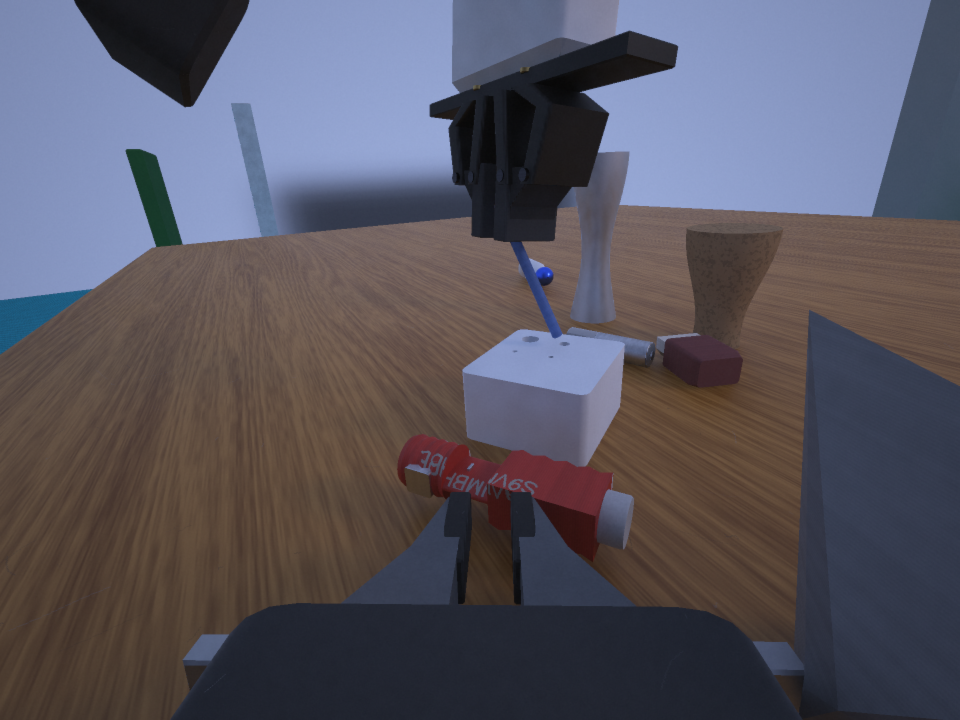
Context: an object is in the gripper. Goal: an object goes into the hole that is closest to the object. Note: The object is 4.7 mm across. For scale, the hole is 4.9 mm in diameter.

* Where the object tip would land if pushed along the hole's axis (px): (557, 345)
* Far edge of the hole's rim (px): (564, 342)

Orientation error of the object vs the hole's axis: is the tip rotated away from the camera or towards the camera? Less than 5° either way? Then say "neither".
Towards

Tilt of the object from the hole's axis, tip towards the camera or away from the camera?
Towards
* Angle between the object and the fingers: 30°
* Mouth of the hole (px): (564, 343)
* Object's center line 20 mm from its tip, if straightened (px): (558, 292)
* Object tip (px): (558, 336)

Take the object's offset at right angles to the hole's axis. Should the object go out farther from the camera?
Yes

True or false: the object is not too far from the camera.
True
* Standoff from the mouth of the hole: 4.1 mm
